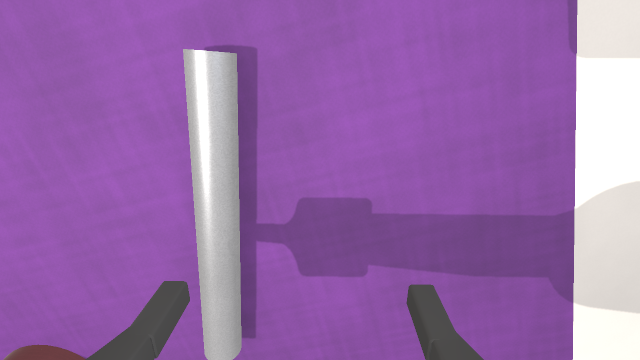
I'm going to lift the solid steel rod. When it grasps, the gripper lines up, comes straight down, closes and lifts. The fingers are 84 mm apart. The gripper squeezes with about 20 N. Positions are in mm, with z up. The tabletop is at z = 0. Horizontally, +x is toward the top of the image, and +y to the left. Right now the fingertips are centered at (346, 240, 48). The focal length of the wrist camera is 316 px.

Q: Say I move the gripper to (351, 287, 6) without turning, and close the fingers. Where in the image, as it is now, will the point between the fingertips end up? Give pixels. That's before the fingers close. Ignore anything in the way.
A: (212, 227)

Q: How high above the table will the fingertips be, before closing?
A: 6 mm

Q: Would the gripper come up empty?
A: No

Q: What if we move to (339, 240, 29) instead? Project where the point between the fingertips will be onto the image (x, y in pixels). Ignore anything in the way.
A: (301, 276)

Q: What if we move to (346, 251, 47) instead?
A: (268, 290)
